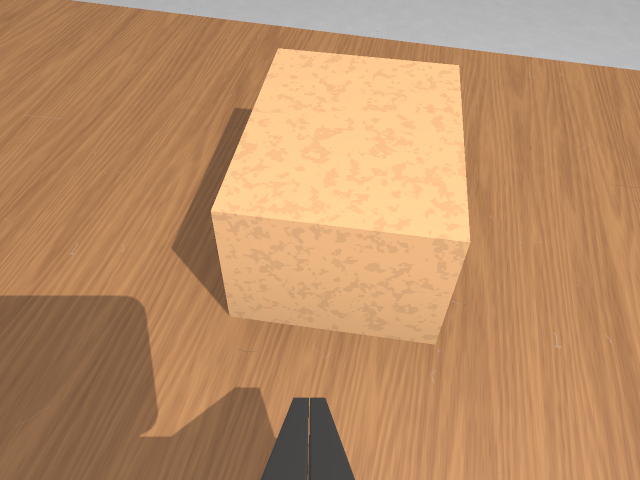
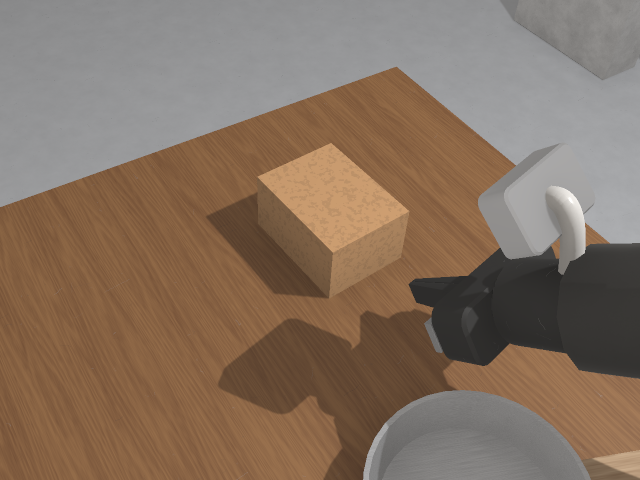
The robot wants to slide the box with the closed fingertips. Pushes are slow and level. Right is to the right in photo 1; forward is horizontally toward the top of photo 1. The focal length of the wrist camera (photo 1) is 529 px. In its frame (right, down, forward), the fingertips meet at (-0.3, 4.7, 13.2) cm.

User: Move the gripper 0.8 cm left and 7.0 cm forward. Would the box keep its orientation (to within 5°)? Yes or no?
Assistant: No
